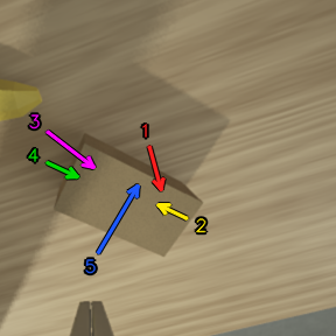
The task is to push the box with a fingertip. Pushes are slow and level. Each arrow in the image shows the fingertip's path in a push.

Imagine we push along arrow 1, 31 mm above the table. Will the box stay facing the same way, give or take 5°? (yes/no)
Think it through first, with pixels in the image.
The push goes from (149, 147) to (161, 189).
In the image, it goes mostly down.
The center of mass is at (124, 194).
The push's line passes right of the center of mass.
Pushing down, right of the center of mass, turns it clockwise.
Answer: no
